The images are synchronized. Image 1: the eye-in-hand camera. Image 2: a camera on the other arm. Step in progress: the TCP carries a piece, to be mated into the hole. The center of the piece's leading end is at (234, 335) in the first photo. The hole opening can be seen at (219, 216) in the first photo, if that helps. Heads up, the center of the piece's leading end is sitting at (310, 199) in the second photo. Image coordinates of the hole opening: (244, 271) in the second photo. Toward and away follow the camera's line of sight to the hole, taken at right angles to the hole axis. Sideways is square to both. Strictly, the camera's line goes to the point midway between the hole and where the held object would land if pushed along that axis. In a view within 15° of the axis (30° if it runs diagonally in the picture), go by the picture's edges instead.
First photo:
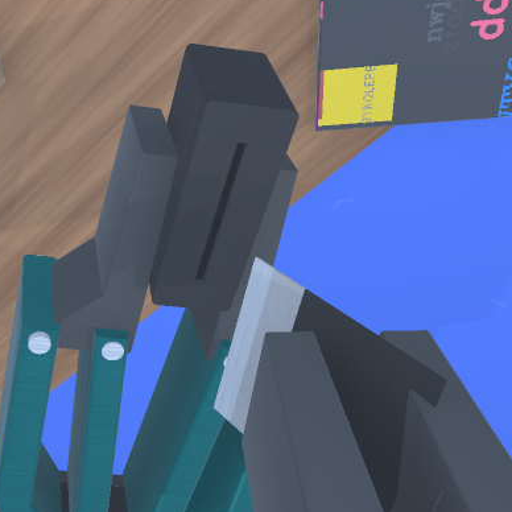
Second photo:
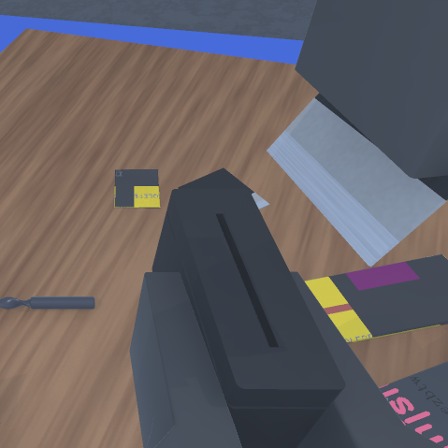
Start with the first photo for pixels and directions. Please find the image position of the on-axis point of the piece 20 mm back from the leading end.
(331, 410)

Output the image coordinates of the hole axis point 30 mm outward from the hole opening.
(255, 332)

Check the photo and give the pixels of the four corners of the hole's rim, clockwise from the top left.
(238, 143), (246, 144), (202, 280), (195, 279)

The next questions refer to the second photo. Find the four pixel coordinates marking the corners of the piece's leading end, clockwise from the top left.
(268, 152), (270, 154), (367, 262), (364, 261)

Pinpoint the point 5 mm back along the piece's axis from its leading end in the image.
(338, 170)

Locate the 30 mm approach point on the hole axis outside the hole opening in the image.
(305, 126)

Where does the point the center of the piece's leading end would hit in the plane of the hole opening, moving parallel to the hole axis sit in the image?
(258, 305)

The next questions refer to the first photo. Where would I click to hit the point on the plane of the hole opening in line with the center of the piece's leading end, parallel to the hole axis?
(210, 248)

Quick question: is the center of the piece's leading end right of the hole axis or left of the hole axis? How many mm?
3 mm left

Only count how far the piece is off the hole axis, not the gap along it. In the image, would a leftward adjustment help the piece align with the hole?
No

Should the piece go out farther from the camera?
No

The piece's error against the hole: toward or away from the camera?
Away

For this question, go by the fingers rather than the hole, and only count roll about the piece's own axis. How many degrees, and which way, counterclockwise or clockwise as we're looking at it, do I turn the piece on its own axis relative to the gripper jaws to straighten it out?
9 degrees counterclockwise

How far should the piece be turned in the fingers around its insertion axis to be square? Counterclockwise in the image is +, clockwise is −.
9°

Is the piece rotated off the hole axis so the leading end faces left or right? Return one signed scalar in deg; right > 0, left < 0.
-31

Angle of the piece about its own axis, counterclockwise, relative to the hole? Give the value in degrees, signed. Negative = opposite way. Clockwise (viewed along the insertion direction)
-3

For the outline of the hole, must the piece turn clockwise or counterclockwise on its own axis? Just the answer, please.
counterclockwise

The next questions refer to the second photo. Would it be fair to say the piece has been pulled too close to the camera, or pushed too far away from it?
pulled

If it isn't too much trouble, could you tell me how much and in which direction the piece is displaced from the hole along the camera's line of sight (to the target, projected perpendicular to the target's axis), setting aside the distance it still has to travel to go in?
6 mm toward the camera
